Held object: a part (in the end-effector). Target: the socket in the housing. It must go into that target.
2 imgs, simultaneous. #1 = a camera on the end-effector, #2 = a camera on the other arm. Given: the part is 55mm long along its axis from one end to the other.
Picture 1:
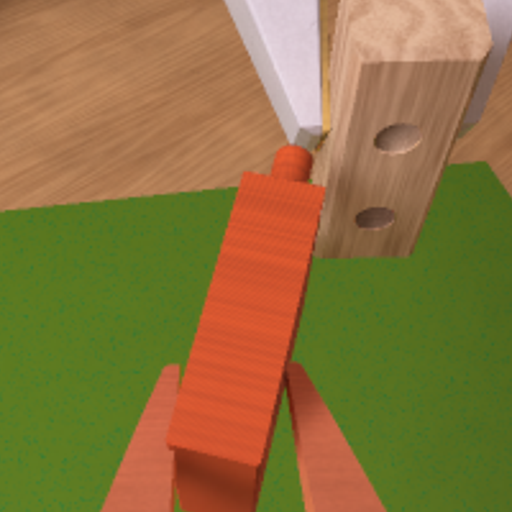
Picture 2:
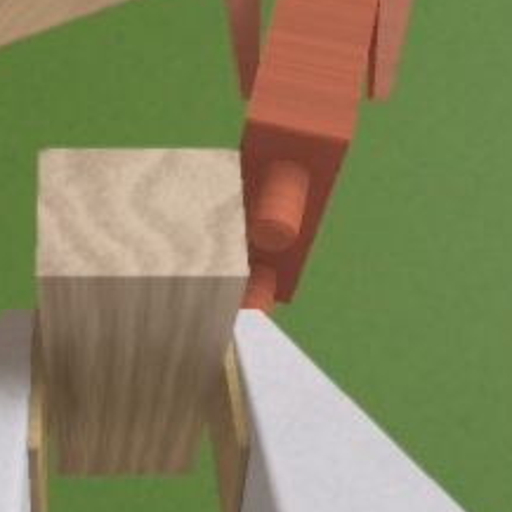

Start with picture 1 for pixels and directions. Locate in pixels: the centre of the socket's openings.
(385, 181)

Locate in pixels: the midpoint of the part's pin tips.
(290, 194)

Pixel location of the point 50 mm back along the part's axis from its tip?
(222, 459)

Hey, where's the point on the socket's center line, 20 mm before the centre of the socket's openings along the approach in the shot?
(398, 280)

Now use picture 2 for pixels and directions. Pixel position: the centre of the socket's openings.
(129, 288)

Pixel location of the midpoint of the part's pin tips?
(255, 288)

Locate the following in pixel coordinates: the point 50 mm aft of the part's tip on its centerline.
(317, 16)

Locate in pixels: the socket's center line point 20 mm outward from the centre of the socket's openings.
(126, 162)

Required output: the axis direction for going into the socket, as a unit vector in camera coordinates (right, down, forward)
[0.01, 0.91, -0.42]

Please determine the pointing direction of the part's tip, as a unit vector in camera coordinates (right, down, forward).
[-0.25, 0.87, -0.43]

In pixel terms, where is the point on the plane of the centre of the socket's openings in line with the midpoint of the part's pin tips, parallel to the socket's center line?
(256, 295)

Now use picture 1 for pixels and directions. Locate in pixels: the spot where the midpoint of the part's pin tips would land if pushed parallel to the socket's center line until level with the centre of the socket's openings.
(290, 189)

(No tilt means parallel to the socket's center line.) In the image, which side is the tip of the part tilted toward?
Right

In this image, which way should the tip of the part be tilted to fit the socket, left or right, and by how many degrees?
Left, 15.4 degrees
